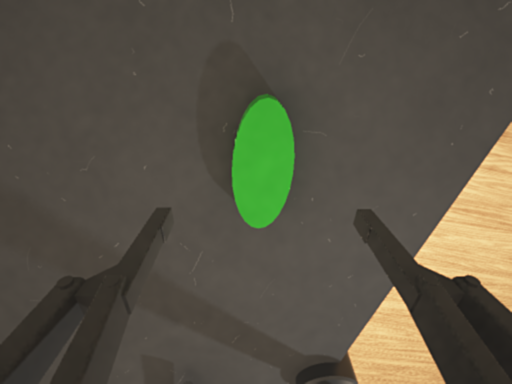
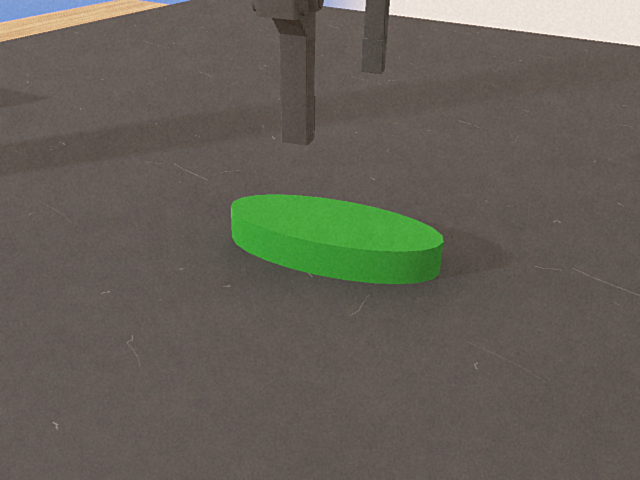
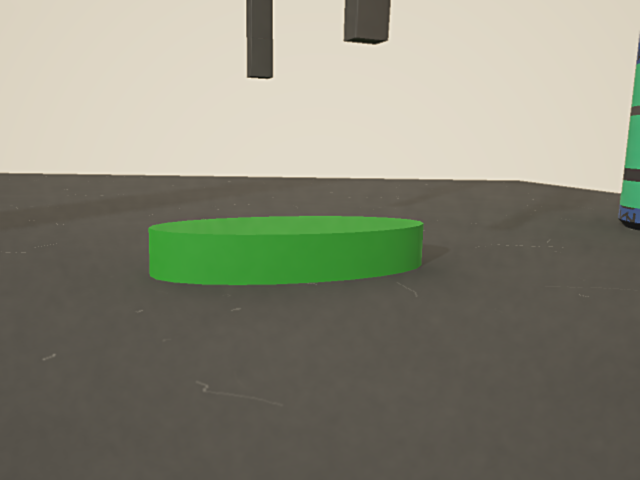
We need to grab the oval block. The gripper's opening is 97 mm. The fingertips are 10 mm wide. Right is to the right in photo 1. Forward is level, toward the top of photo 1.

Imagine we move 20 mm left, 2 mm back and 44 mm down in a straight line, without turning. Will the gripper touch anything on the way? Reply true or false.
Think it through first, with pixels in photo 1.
Path of the gripper's tip: (265, 215) to (231, 181)
Height above the table: 74 mm to 30 mm
Nothing is in the way.
Answer: false
